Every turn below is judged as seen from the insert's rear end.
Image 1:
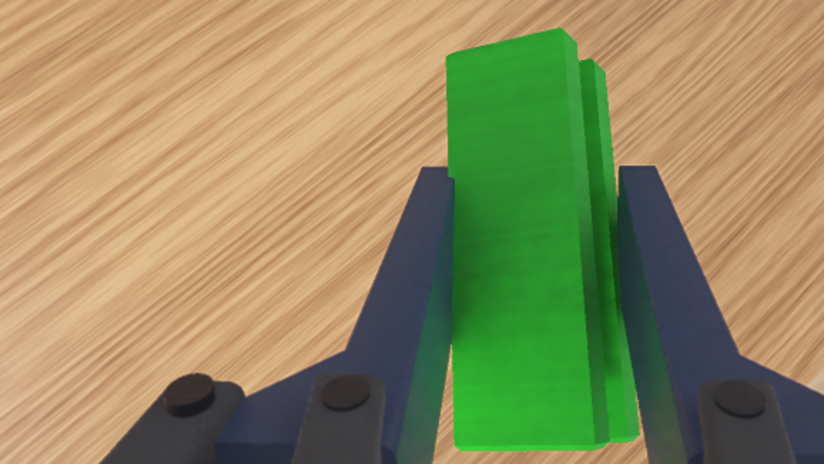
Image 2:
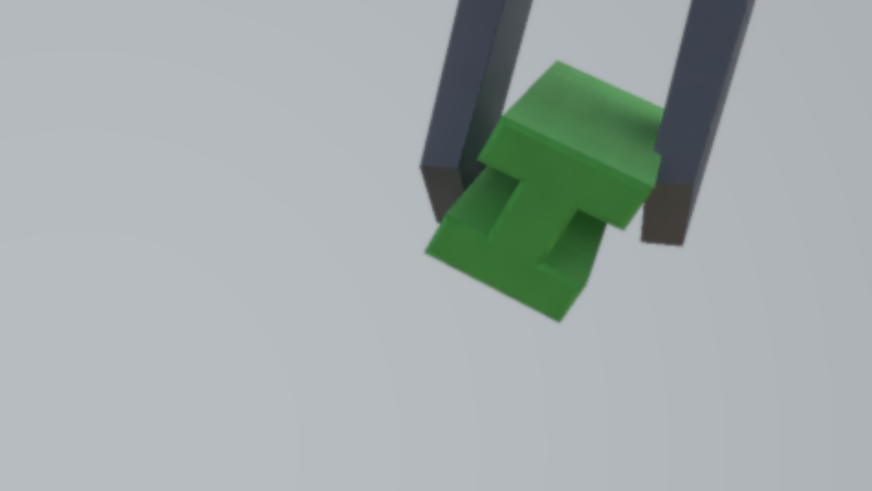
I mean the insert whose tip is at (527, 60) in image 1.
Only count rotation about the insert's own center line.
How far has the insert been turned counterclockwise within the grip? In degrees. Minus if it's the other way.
23
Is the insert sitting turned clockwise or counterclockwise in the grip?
counterclockwise
